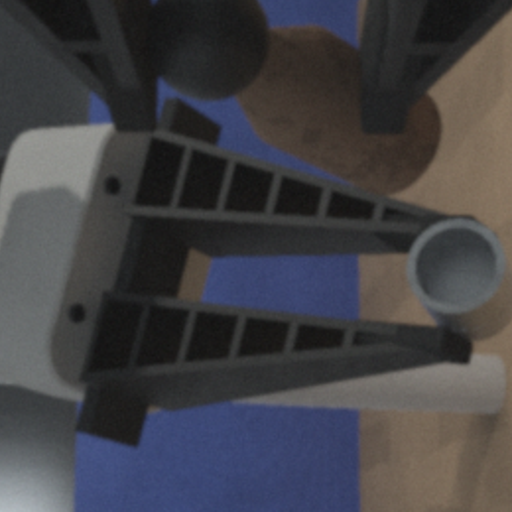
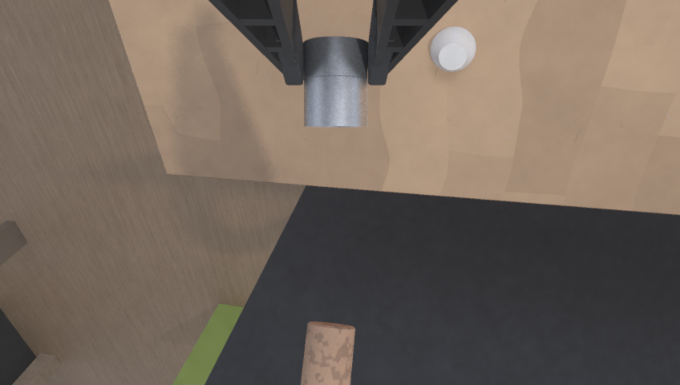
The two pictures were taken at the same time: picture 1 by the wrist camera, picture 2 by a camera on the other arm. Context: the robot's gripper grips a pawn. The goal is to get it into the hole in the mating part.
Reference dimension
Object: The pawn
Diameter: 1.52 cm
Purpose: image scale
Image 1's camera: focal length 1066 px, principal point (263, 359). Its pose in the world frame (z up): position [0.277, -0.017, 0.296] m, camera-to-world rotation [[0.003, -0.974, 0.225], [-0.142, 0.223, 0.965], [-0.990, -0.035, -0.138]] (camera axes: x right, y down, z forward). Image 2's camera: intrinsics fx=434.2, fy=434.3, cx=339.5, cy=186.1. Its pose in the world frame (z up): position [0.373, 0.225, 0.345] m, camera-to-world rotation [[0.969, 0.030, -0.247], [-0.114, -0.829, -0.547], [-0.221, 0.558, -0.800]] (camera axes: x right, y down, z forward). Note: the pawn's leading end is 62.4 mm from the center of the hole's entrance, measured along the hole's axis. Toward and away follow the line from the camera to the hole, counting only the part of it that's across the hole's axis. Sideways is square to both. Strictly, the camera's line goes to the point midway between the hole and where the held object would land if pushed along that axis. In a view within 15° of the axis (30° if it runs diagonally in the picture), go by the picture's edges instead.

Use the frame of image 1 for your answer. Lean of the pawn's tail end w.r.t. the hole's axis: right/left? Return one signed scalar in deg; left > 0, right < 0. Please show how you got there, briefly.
Leading end at (395, 142)
30 mm back along its center line: (248, 60)
If it were straight, that would be at (336, 32)
The difference has a component of 92.1 px left
At about 9.04 px/mm, that's 92.1 / 9.04 = 10.2 mm
Its tail end leans asin(10.2 / 30) = 20° that way, so its leading end points right
Final answer: 20
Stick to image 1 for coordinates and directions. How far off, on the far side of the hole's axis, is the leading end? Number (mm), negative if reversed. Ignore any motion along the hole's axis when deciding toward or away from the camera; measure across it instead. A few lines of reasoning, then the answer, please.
Image 1: leading end at (395, 142), hole at (455, 265)
Image 2: leading end at (331, 324), hole at (335, 126)
Let g be the gap along the axis, d the offset away from image 1's camera, and s the offset to the right in image 1
s ≈ 0.9 mm
In image 1 it looks 18.6 mm out along the axis: 0.34 g + 0.94 d - 0.01 s = 18.6
In image 2 it looks 62.4 mm out along the axis: 1.0 g - 0.01 d + 0.01 s = 62.4
Solving: g = 62.4 mm, d = -2.8 mm
Final answer: -2.8
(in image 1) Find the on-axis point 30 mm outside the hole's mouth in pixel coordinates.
(425, 211)
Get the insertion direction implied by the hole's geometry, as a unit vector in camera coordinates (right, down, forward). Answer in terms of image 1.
[0.33, 0.21, 0.92]
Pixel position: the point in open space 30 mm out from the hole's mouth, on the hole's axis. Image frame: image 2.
(335, 226)
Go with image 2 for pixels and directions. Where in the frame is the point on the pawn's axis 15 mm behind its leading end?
(326, 374)
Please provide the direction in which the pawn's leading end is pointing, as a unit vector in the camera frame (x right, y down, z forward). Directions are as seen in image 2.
[0.10, -0.97, 0.24]
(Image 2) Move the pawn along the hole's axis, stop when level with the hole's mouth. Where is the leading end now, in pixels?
(331, 126)
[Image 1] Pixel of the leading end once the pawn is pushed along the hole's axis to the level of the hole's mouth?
(465, 274)
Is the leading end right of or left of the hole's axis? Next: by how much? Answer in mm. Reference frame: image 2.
left, 1.4 mm
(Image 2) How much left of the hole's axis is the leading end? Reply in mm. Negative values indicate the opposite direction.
1.4
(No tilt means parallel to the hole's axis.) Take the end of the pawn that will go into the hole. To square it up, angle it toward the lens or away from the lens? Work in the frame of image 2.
Toward the lens
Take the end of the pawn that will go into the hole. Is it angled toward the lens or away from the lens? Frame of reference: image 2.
Away from the lens
